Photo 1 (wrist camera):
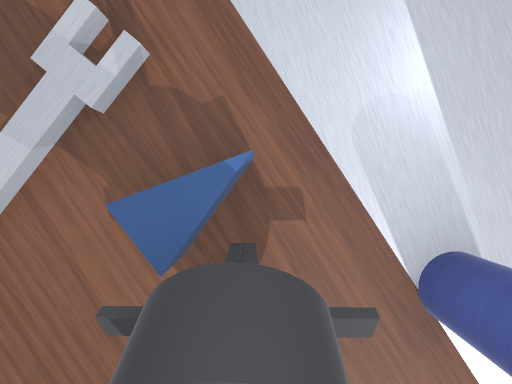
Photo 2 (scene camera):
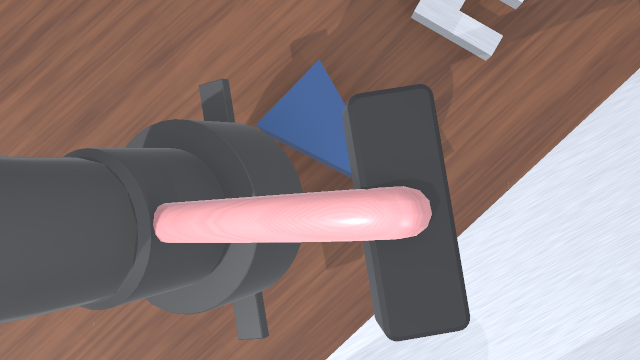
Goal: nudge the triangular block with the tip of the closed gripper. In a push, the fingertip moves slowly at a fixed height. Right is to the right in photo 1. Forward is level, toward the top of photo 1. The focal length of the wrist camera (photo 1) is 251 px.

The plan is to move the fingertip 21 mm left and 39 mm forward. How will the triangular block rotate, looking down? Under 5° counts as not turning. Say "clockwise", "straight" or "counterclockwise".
counterclockwise
